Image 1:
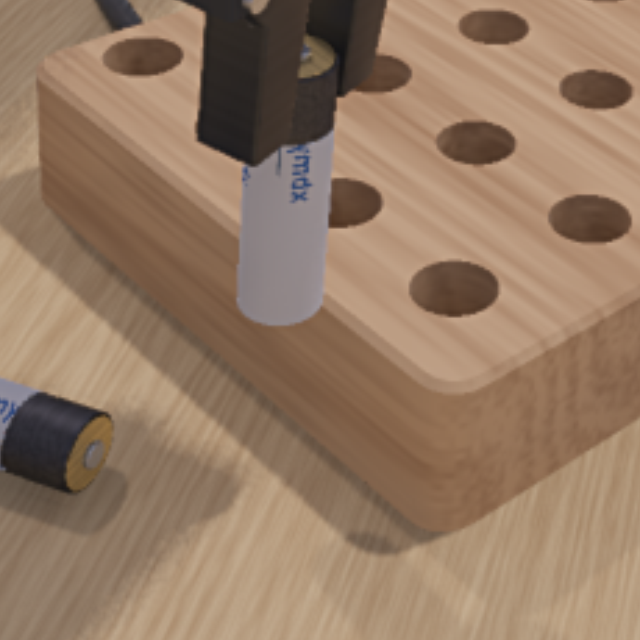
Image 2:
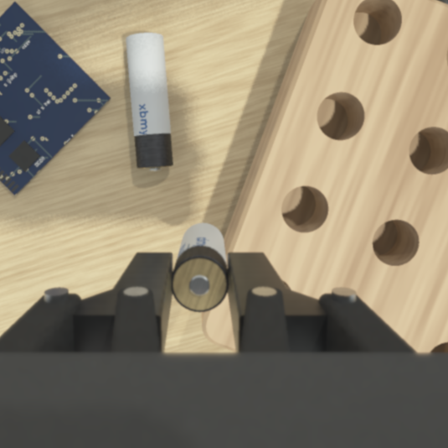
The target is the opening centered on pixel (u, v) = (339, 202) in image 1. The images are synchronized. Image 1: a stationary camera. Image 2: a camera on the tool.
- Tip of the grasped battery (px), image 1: [280, 299]
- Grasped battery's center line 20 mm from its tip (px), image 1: [285, 205]
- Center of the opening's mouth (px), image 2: [305, 209]
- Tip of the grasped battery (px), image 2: [202, 243]
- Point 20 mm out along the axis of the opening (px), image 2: [317, 215]
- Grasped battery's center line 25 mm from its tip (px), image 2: [201, 260]
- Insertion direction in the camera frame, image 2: [0.00, -0.09, 1.00]
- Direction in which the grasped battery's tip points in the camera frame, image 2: [0.02, -0.13, 0.99]
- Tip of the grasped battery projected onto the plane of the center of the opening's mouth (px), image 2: [202, 241]
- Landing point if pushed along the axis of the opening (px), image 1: [279, 324]

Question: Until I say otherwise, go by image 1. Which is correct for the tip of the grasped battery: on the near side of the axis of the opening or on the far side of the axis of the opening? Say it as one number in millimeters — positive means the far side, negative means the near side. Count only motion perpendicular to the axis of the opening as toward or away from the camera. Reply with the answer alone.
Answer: -35.7

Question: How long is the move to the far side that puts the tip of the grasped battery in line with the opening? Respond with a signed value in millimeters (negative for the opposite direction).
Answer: 35.7

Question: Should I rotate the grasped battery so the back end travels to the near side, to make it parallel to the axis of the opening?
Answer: No

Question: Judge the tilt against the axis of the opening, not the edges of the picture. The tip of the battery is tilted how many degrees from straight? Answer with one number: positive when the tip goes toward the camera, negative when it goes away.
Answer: -2°

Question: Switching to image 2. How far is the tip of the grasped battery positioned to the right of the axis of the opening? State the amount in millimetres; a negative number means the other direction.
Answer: -35.4

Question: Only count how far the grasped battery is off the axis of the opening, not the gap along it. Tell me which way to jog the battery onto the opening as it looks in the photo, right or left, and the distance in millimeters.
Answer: Right, 35.4 millimeters

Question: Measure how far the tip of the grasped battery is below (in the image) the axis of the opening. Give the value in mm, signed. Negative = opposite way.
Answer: 11.1

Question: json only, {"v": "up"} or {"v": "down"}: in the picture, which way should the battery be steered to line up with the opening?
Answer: {"v": "up"}
